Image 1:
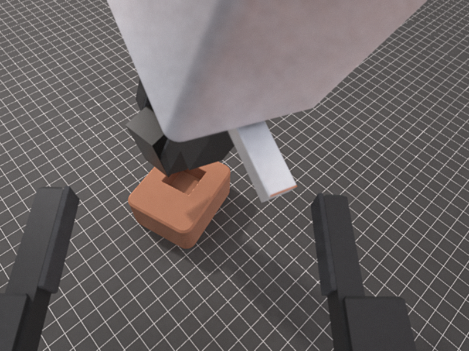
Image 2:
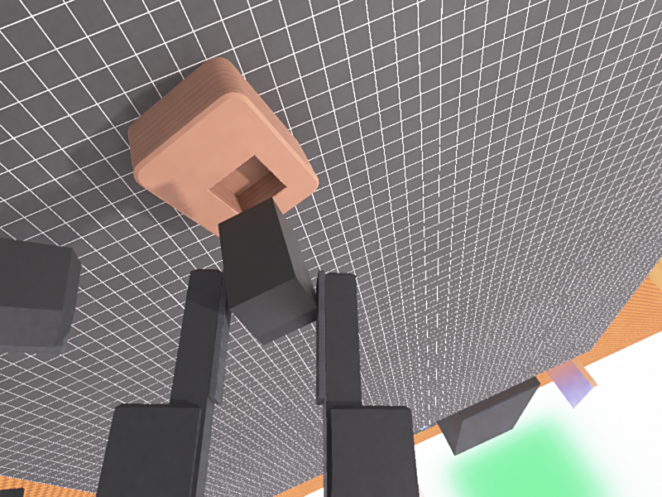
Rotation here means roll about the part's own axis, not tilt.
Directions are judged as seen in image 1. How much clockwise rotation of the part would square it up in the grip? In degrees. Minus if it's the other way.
26
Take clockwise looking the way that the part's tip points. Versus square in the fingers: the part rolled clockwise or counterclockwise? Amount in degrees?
counterclockwise, 26°
